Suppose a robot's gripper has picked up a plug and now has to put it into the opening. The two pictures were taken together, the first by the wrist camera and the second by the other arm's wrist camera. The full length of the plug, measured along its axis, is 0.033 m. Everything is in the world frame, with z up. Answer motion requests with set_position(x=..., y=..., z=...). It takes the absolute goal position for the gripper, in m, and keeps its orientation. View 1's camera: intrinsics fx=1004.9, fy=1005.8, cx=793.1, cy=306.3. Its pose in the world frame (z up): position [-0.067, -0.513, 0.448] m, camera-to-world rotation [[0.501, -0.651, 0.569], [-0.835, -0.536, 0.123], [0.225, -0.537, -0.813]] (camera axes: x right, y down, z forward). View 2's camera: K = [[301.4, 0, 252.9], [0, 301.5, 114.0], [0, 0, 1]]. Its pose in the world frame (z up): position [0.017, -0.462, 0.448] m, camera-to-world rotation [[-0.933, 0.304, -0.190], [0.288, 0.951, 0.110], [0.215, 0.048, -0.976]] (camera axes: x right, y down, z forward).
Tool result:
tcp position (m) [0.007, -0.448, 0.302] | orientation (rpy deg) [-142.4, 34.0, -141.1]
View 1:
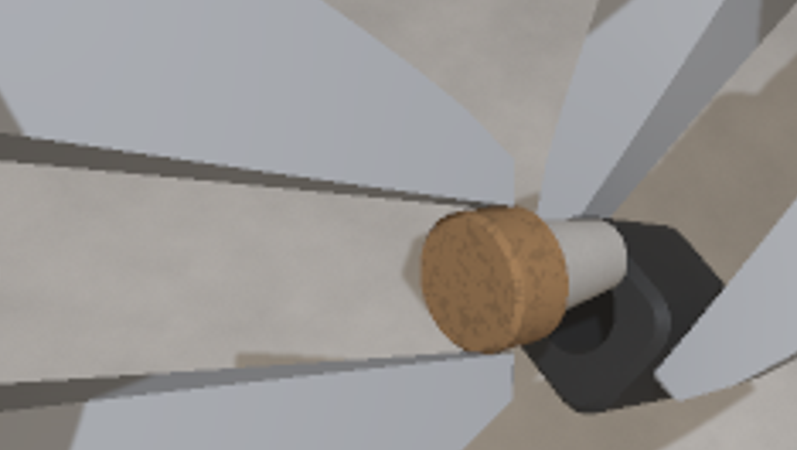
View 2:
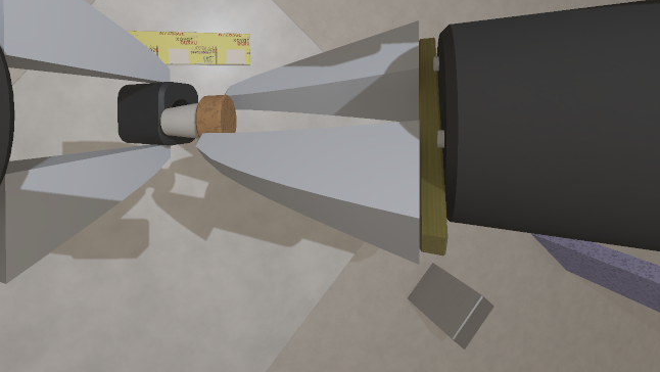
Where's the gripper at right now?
[0.007, -0.448, 0.302]
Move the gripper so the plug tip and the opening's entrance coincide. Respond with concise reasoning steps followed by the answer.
Now at [0.007, -0.448, 0.302]
Move by [-0.007, -0.001, -0.010]
x: 0.007 - 0.007 = 0.000
y: -0.448 - 0.001 = -0.449
z: 0.302 - 0.010 = 0.292
Answer: set_position(x=0.000, y=-0.449, z=0.292)
